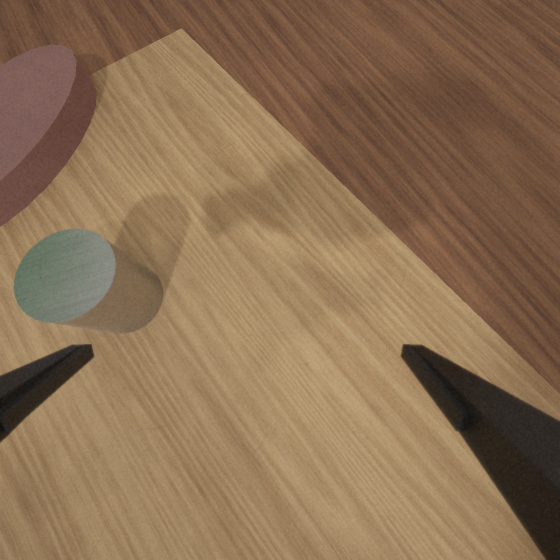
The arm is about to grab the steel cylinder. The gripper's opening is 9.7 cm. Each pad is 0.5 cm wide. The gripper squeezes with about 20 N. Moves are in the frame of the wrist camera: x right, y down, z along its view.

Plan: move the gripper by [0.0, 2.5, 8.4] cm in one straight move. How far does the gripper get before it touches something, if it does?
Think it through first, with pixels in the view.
Path of the gripper's tip: [247, 349] to [263, 353]
Height above the table: 7.6 cm to -1.1 cm
After 7.6 cm, a finger hits the table at [344, 356].
Answer: About 7.6 cm
